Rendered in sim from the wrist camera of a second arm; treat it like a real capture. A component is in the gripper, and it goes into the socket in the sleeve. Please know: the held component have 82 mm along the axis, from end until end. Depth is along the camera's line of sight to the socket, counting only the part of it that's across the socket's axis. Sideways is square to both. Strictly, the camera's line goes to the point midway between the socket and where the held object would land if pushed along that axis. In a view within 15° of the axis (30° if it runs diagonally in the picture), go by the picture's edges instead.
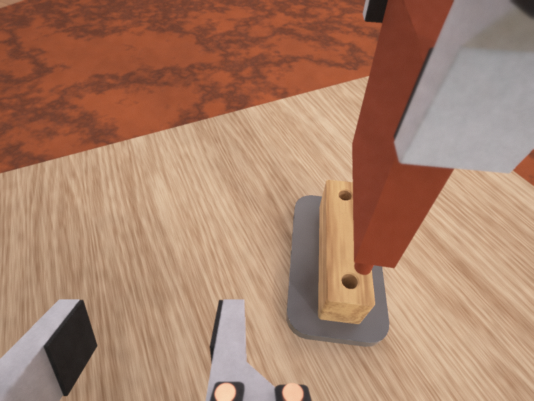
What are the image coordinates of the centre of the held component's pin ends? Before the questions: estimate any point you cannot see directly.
(360, 220)
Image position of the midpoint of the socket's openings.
(347, 233)
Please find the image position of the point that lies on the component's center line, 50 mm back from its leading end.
(395, 123)
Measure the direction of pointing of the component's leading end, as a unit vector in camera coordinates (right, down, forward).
[0.00, 0.67, 0.75]
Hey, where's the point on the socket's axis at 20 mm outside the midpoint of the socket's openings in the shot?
(358, 207)
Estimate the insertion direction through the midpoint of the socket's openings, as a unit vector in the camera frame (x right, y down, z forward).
[-0.02, 0.63, 0.78]
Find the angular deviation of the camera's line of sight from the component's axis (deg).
41°
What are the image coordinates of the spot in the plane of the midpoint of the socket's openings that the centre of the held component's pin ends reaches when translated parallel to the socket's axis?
(354, 234)
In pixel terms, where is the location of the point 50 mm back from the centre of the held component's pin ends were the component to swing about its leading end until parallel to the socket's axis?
(401, 128)
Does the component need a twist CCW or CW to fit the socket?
It needs a 3° twist CCW.
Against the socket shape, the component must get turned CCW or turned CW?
CCW
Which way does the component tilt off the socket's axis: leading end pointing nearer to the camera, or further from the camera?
nearer
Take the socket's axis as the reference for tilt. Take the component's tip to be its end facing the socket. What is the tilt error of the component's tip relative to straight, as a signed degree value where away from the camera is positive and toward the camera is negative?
-2°
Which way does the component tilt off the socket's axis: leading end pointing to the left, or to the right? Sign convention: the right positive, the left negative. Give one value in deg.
+3
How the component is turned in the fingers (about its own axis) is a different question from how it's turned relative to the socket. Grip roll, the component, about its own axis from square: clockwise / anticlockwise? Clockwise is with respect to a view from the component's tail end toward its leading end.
clockwise
